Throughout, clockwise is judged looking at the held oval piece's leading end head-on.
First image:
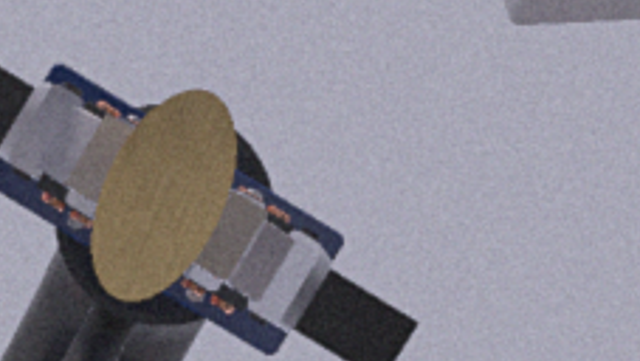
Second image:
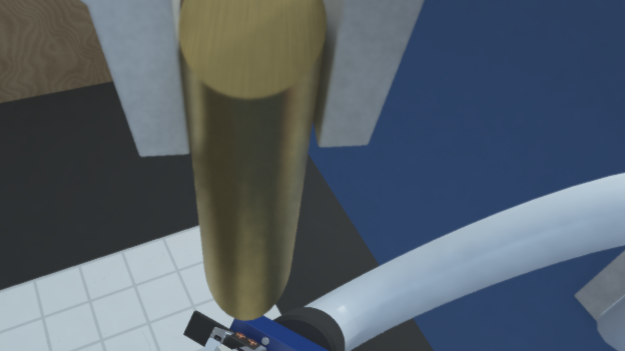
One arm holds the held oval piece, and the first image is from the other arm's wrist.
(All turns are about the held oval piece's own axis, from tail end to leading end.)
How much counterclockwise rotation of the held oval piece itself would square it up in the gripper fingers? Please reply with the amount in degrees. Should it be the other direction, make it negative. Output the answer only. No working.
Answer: -6.5

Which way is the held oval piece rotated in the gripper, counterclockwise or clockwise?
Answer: Counterclockwise
